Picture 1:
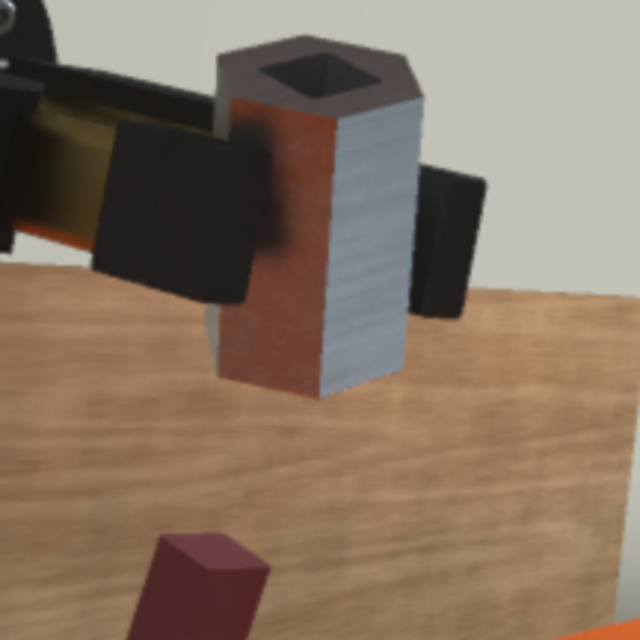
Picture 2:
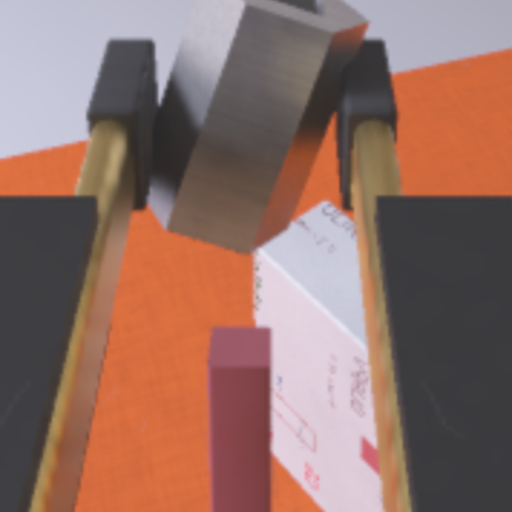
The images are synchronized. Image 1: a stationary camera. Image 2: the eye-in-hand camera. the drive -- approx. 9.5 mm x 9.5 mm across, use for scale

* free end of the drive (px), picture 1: (216, 550)
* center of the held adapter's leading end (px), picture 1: (303, 350)
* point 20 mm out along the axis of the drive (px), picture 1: (269, 388)
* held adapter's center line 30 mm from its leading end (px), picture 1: (318, 109)
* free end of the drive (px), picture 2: (240, 346)
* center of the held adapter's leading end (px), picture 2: (210, 206)
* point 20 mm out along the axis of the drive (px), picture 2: (239, 230)
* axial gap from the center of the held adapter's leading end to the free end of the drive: 24.3 mm
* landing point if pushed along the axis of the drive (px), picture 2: (213, 350)
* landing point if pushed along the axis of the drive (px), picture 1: (238, 546)
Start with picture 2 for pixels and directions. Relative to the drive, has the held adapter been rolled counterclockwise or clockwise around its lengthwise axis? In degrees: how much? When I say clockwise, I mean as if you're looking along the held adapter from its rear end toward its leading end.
counterclockwise, 1.1 deg
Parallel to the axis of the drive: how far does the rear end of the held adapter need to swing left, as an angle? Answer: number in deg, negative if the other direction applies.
19.0
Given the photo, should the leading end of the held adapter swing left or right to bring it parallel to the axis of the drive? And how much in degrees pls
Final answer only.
right, 19.0 deg
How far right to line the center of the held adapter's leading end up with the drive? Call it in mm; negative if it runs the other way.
4.1
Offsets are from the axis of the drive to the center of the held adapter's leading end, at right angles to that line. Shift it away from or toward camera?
Away
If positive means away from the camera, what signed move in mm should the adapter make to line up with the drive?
+0.7 mm
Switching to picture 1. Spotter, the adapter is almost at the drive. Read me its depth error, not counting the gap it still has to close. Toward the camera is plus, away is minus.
-3.6 mm
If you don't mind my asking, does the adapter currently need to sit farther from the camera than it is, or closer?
closer
